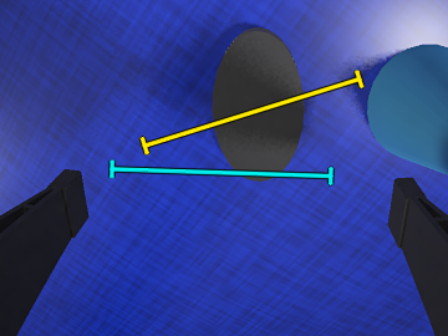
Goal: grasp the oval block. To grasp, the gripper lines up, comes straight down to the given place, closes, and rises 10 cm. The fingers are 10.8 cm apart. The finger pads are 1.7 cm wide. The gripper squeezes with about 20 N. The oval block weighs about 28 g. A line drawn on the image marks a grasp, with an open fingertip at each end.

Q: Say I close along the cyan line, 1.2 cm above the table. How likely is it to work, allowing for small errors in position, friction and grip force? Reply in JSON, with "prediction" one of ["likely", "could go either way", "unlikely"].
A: {"prediction": "unlikely"}
